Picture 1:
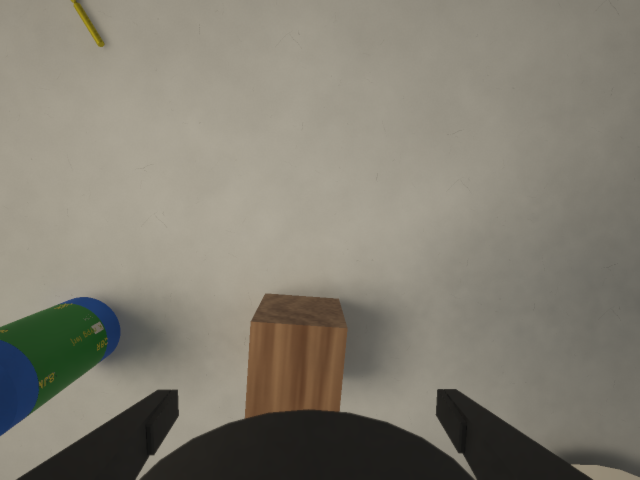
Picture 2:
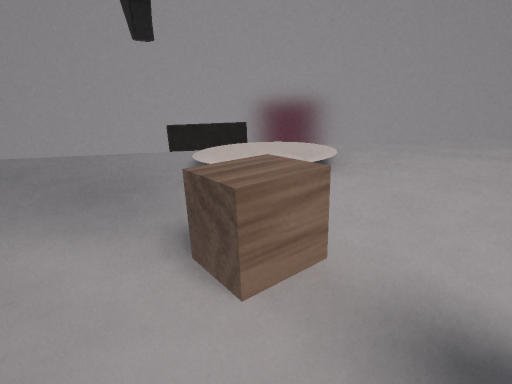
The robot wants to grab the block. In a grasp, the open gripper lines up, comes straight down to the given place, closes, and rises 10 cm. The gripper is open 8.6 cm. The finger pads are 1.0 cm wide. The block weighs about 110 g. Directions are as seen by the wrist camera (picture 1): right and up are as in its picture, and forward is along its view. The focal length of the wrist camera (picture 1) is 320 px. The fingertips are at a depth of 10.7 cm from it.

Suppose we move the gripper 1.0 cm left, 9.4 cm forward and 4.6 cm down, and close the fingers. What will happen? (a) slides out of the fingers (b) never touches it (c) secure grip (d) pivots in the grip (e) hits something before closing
c

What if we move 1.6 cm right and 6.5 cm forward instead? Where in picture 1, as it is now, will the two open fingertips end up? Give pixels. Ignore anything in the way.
(263, 340) and (422, 340)

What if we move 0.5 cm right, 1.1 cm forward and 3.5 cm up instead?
(206, 290) and (438, 291)
